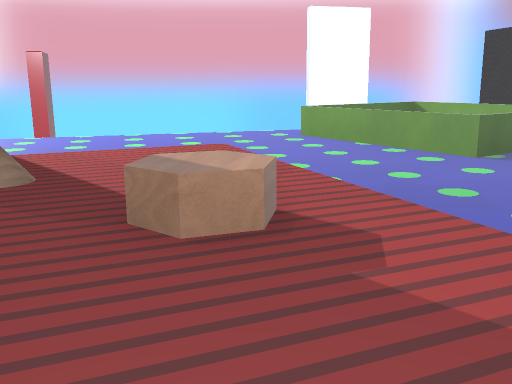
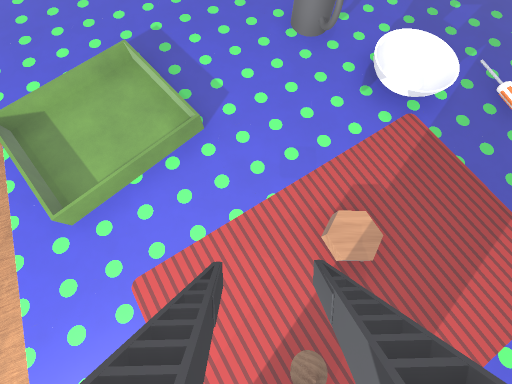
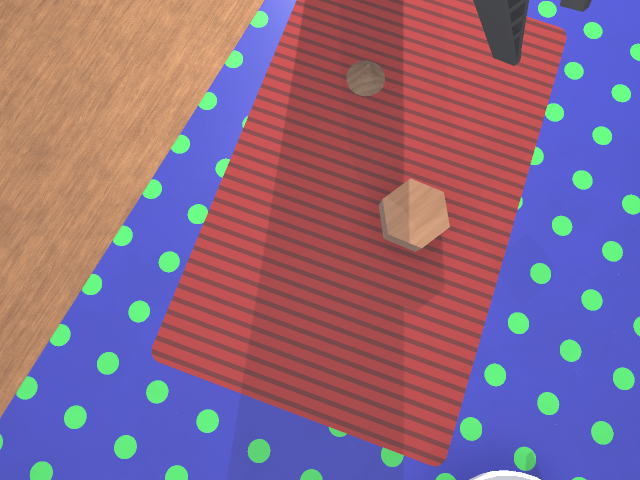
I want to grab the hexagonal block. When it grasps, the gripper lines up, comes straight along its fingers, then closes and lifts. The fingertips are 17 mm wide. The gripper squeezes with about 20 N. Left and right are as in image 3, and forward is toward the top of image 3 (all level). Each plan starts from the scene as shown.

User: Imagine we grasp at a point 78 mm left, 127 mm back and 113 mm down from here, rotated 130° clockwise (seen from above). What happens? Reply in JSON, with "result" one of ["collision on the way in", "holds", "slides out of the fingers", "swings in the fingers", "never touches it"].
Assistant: {"result": "collision on the way in"}

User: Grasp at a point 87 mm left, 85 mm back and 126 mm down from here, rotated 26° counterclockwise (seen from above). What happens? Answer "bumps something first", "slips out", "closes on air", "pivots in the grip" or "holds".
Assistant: slips out

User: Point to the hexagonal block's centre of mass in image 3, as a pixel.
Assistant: [413, 215]
